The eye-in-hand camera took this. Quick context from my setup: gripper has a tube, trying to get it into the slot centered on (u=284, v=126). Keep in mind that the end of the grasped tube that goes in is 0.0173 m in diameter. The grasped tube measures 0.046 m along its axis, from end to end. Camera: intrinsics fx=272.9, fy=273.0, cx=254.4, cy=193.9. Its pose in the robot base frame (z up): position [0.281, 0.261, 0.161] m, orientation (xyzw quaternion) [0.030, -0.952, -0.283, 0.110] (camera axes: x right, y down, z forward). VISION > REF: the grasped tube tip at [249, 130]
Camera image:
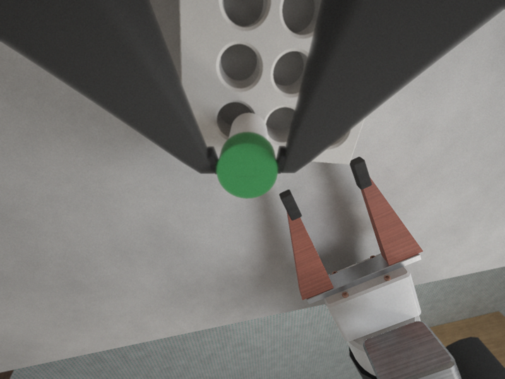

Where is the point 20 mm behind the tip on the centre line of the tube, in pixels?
[248, 145]
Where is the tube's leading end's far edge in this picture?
[253, 144]
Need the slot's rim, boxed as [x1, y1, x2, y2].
[266, 107, 302, 143]
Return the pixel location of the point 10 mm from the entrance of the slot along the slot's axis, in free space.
[287, 133]
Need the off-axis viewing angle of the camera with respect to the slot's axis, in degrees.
21.2°
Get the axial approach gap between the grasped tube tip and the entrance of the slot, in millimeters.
1 mm
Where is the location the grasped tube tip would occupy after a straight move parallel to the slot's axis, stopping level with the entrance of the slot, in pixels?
[248, 129]
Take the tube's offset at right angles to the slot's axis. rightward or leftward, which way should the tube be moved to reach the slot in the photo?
rightward
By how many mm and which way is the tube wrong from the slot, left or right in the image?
17 mm left
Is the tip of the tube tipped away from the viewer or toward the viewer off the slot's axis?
away
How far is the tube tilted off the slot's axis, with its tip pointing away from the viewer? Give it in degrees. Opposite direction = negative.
3.0
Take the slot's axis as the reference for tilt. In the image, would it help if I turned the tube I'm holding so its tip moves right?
No
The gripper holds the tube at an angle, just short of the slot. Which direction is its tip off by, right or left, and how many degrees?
Right, 2.6 degrees
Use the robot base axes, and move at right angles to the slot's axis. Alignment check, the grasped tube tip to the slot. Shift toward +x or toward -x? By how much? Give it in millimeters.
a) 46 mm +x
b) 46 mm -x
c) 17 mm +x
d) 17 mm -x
d
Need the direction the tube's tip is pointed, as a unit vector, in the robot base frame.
[-0.19, 0.03, -0.98]
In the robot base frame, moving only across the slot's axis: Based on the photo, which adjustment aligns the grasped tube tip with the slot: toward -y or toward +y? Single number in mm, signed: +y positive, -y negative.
-3
